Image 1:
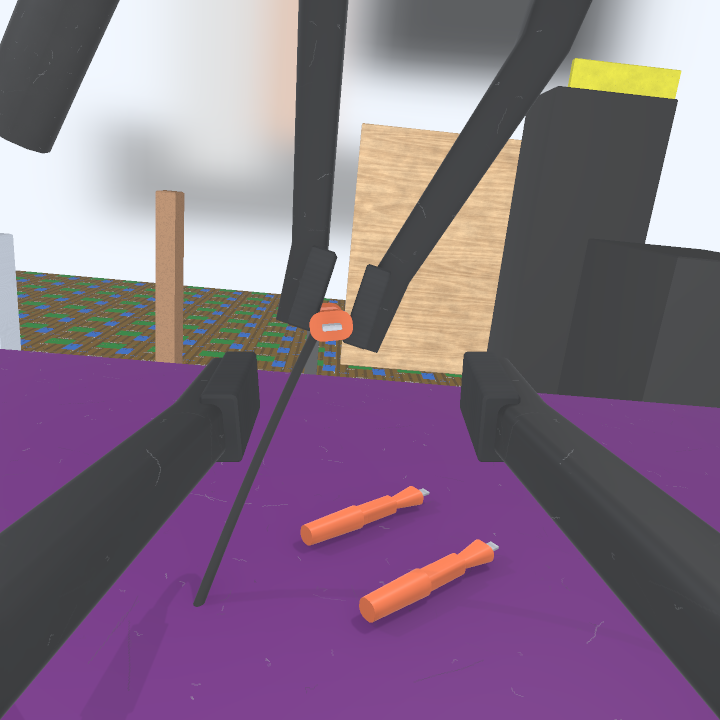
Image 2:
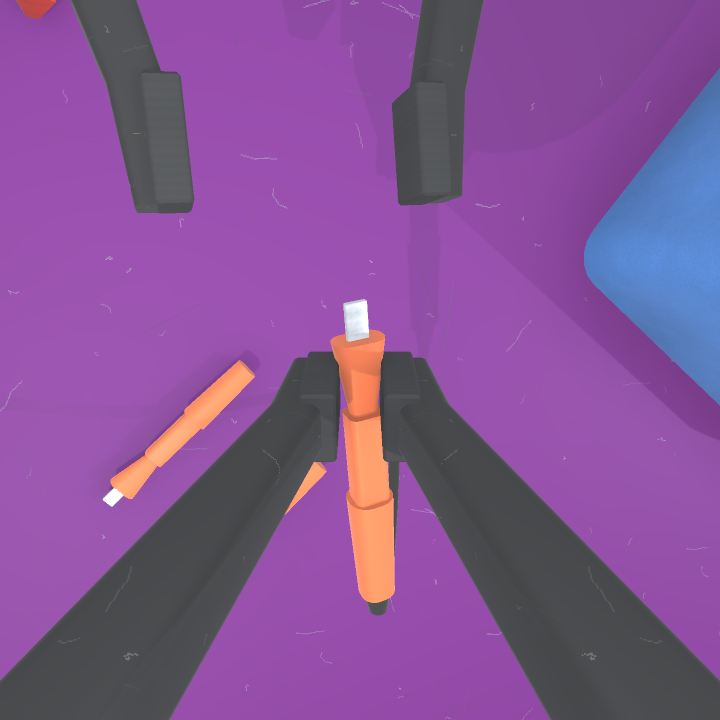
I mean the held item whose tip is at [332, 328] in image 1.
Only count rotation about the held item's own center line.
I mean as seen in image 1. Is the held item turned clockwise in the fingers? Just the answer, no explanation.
no
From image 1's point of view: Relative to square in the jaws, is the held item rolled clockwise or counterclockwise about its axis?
counterclockwise
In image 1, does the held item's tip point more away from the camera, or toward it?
toward
